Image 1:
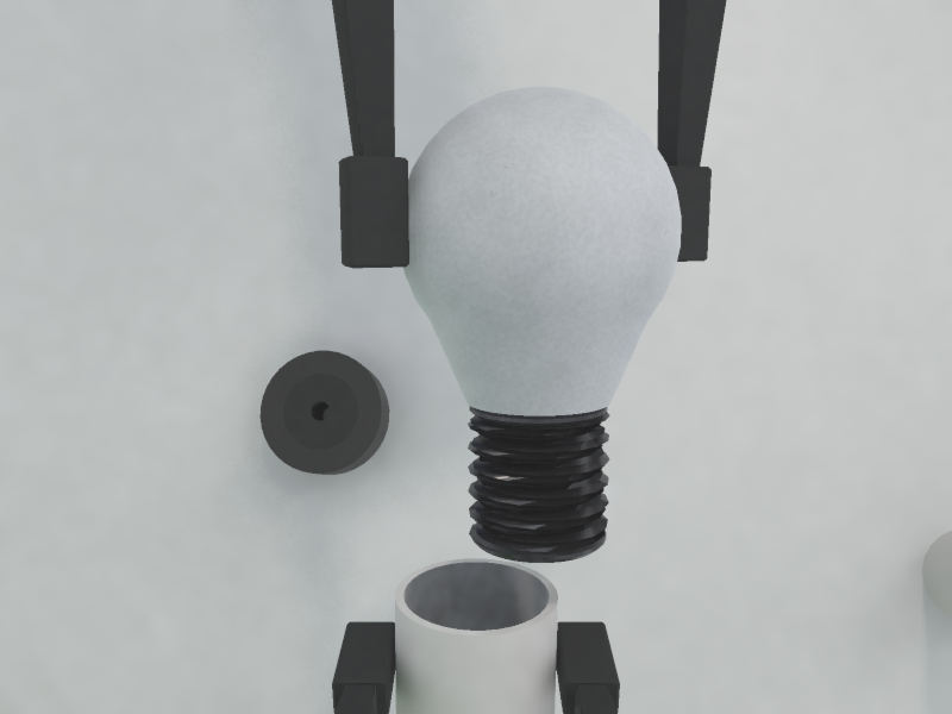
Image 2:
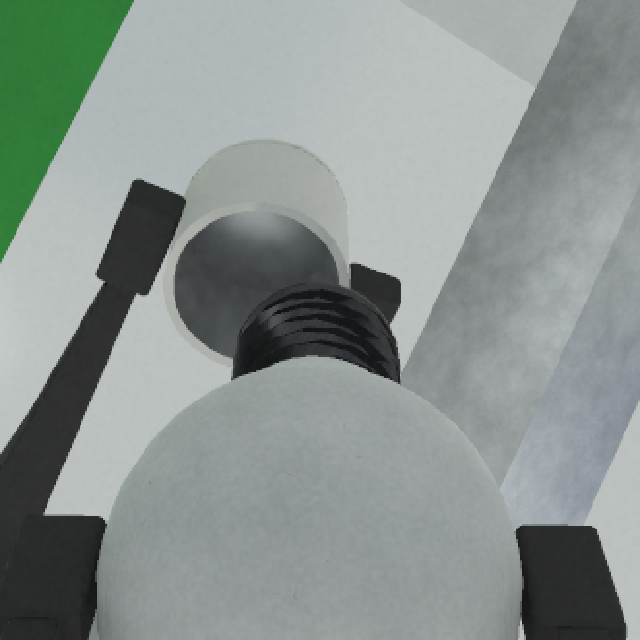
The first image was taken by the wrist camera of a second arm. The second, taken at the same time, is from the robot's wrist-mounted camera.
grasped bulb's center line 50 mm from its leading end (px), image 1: (538, 267)
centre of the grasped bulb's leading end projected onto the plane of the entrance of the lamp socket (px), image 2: (317, 317)
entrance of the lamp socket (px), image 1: (476, 593)
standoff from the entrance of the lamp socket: 11.7 mm
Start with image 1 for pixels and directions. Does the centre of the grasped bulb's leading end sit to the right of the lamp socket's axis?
yes
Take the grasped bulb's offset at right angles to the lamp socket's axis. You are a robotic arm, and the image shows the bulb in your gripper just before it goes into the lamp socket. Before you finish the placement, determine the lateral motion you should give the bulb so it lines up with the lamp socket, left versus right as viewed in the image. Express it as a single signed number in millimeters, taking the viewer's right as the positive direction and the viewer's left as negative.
-11.4 mm
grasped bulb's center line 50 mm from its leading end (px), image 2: (311, 548)
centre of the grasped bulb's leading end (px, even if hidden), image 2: (316, 353)
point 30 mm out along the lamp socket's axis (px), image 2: (245, 384)
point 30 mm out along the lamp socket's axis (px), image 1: (477, 440)
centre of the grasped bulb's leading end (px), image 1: (538, 537)
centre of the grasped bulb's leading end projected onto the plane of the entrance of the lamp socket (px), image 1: (536, 596)
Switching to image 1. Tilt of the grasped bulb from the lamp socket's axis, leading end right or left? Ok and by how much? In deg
right, 1 degree
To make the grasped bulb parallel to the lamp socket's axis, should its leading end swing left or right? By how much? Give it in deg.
left, 1 degree
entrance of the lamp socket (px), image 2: (256, 288)
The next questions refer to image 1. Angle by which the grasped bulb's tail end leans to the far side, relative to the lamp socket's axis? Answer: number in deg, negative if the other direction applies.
2
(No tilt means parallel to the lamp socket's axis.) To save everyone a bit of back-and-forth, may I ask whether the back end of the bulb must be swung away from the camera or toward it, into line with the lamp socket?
Toward
